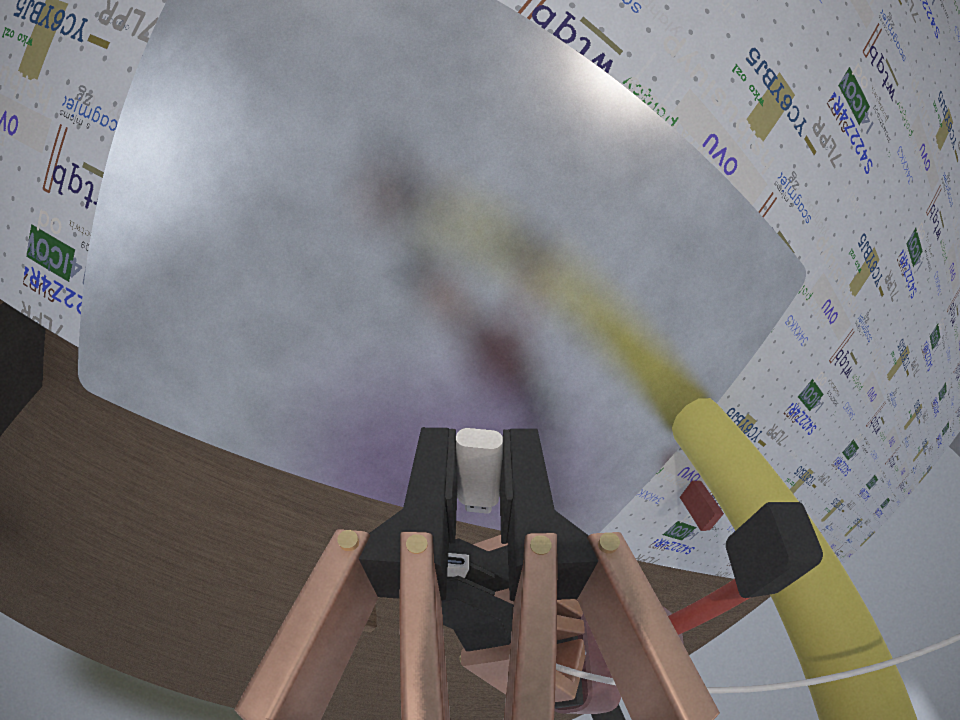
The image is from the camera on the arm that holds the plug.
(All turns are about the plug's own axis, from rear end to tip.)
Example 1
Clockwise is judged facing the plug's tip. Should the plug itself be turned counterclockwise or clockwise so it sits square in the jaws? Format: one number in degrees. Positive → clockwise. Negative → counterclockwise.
6
